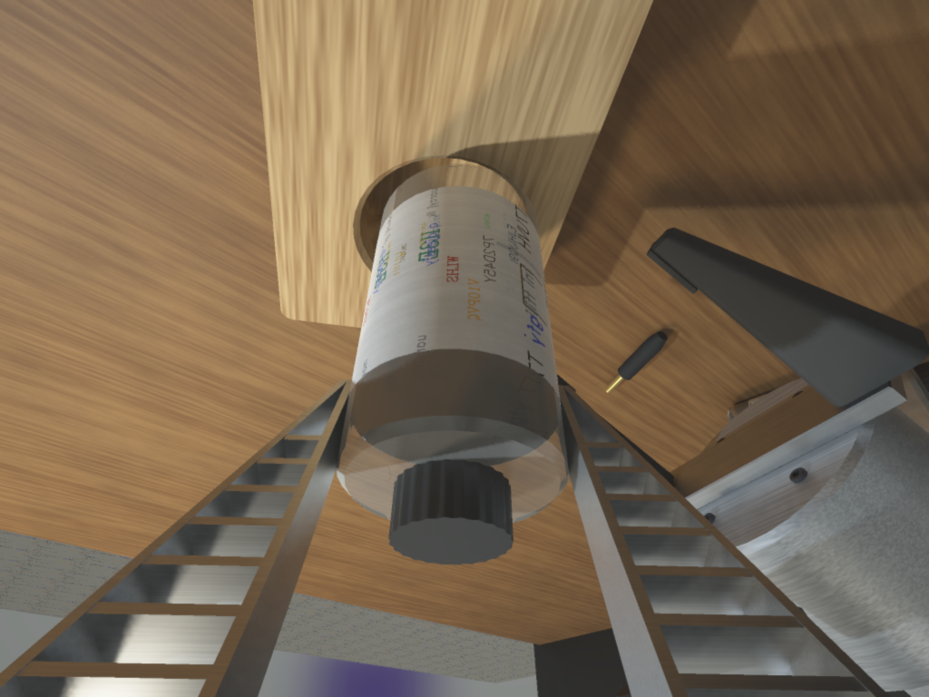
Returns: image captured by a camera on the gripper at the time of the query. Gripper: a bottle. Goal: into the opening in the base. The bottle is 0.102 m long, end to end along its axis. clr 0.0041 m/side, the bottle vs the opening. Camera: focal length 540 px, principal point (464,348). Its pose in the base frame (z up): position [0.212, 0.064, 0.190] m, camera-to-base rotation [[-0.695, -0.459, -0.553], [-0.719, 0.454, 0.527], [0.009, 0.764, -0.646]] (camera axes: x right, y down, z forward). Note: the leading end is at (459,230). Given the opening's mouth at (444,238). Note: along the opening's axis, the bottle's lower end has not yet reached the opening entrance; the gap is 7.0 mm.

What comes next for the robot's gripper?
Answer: Move the bottle 5.0 mm left and 8.8 mm away from the camera. Then guide it straight in.
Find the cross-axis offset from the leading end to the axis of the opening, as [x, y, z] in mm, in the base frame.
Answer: [-2.6, 9.8, 0.0]
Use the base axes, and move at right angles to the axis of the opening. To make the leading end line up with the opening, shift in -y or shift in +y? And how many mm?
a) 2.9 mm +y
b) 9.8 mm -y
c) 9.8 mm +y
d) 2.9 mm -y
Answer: c
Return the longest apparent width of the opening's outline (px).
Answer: 170
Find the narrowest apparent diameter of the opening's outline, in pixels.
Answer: 137
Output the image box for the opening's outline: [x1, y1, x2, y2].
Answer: [359, 161, 528, 298]
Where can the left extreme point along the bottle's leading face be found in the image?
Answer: (388,228)
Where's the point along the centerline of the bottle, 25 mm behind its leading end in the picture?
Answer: (458,282)
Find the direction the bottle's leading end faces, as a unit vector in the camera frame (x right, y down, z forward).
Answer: [0.01, -0.76, 0.65]
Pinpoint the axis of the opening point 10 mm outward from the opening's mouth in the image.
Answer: (444,257)
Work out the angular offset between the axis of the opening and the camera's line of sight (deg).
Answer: 38
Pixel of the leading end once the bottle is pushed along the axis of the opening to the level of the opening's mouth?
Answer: (459,217)
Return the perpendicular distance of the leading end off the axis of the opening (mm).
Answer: 10.1
